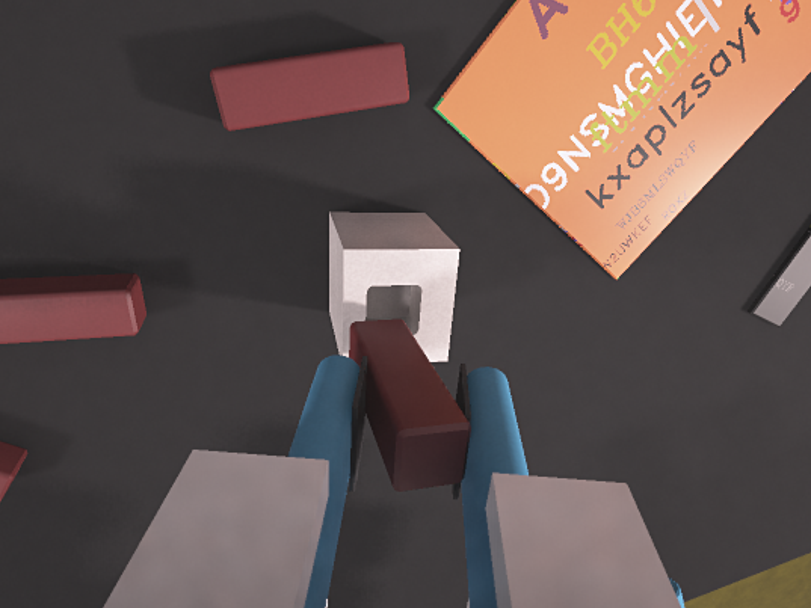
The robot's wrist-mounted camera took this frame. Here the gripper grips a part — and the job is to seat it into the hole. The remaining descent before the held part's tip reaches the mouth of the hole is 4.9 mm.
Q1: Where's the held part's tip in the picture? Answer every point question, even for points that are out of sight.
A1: (376, 343)
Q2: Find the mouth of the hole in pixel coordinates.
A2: (393, 311)
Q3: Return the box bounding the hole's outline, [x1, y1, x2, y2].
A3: [365, 284, 422, 337]
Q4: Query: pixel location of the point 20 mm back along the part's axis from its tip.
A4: (396, 384)
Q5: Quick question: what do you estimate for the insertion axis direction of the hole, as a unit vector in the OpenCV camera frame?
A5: [-0.22, -0.44, 0.87]
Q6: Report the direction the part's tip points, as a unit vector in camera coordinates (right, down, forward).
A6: [-0.27, -0.43, 0.86]
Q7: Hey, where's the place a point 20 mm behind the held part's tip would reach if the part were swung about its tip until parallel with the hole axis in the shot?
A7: (391, 386)
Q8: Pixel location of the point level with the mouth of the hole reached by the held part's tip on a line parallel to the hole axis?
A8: (372, 335)
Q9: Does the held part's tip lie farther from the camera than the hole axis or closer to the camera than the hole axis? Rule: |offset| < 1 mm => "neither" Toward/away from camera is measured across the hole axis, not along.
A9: farther
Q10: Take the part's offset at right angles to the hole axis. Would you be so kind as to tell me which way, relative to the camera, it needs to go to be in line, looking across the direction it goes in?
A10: Toward the camera
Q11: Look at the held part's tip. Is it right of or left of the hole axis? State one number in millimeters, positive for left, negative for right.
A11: +7.2
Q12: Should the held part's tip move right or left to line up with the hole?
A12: right
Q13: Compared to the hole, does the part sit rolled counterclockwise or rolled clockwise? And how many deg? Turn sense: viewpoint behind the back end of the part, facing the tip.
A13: 0.3 degrees clockwise
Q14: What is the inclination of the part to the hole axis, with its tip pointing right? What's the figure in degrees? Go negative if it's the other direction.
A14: -3.0
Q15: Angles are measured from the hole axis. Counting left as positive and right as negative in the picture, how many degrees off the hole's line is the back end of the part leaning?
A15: -3.0°
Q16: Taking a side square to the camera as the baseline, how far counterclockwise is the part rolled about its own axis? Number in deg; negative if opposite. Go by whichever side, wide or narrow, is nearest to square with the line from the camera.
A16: -25.4
